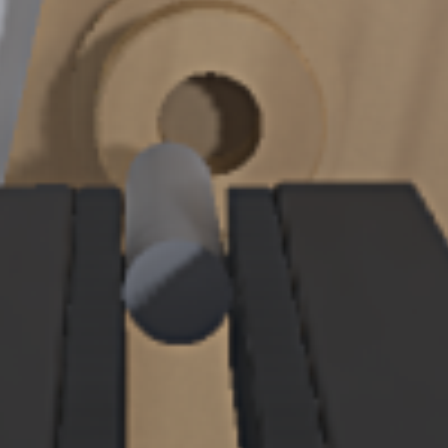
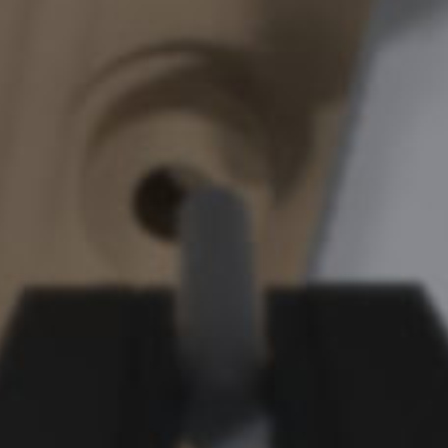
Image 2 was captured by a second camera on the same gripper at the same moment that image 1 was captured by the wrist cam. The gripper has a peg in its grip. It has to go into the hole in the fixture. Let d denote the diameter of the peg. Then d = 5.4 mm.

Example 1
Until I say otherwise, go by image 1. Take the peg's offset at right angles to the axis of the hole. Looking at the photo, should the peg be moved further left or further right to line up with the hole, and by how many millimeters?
Further right, 2.9 mm

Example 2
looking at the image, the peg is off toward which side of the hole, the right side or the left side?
the left side

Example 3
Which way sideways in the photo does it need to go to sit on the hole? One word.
right

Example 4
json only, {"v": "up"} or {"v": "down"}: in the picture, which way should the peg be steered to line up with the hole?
{"v": "up"}

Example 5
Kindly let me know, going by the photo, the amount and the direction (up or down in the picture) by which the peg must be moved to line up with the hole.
Up, 2.6 mm
